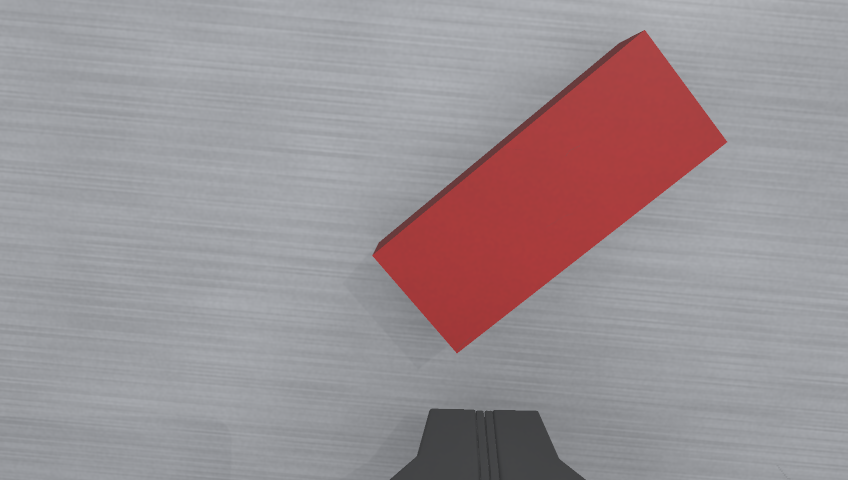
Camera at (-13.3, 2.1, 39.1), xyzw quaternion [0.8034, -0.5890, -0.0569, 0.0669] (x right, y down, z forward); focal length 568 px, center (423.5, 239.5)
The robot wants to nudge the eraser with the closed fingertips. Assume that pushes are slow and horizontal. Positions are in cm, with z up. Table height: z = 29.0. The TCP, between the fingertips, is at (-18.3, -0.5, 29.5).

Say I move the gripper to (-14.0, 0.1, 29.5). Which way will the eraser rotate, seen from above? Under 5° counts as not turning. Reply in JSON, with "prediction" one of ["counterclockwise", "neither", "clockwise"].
{"prediction": "clockwise"}
